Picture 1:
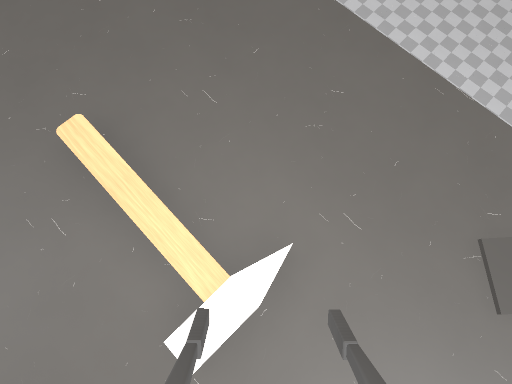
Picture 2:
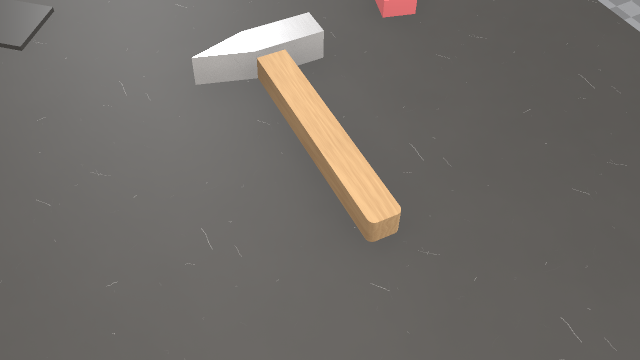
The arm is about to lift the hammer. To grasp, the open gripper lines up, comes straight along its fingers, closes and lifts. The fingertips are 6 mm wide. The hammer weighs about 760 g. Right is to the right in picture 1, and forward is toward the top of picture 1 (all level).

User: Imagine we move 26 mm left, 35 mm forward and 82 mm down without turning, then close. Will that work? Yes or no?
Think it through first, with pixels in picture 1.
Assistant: Open fingertips: (190, 261) and (268, 262)
Their height above the table: 27 mm
Way in: a finger hits the hammer at (275, 269).
Answer: No
